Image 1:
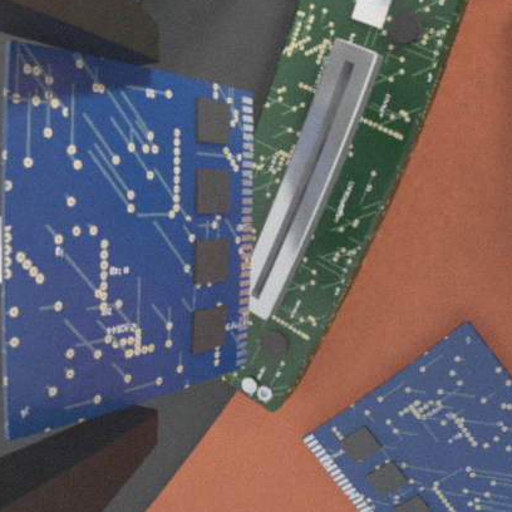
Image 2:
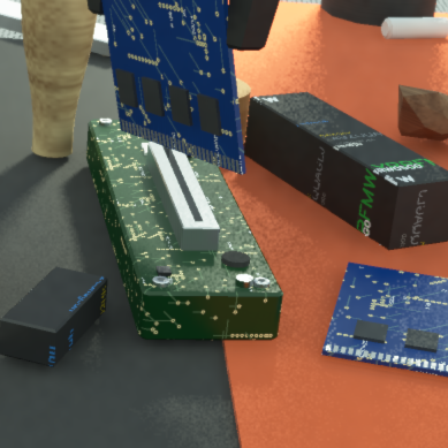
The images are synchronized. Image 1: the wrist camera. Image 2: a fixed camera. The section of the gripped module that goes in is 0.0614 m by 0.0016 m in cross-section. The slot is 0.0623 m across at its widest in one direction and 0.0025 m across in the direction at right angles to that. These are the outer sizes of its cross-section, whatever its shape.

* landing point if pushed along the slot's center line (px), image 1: (273, 221)
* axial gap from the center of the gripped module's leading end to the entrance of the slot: 13.6 mm
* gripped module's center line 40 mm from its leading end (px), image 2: (162, 14)
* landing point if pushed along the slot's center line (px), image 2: (176, 194)
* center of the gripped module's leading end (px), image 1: (249, 231)
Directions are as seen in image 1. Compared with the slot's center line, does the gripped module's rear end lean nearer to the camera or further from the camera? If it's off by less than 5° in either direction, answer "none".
further
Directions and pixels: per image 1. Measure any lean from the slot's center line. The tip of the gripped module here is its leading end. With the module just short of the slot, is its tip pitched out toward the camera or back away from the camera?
Out toward the camera
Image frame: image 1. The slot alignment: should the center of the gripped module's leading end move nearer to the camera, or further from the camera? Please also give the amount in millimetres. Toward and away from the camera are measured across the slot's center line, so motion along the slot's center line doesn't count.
nearer, 10.2 mm
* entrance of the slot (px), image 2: (181, 181)
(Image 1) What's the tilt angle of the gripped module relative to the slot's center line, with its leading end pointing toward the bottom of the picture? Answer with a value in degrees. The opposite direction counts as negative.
10
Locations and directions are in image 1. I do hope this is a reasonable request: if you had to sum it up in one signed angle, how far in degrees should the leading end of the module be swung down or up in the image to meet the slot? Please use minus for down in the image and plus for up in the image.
+10°
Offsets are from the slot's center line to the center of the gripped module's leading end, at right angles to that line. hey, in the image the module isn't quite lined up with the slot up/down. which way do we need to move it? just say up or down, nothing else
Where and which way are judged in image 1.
up
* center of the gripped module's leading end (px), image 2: (180, 151)
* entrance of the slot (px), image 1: (302, 186)
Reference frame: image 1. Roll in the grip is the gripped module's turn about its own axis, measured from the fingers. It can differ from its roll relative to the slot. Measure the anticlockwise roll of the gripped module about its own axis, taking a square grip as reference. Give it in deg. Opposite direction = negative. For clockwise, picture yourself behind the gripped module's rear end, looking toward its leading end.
-1
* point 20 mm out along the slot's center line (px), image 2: (187, 117)
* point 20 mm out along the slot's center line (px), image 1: (269, 197)
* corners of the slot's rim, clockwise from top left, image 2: (162, 146), (170, 146), (203, 221), (194, 221)
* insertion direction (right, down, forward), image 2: [-0.08, 0.89, 0.46]
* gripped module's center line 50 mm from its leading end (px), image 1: (67, 243)
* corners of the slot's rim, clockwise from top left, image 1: (344, 60), (354, 64), (258, 299), (250, 294)
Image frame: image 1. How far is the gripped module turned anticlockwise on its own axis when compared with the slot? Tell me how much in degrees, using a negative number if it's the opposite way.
26
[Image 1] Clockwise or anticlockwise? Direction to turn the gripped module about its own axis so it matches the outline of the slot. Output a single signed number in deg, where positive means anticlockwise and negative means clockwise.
-26
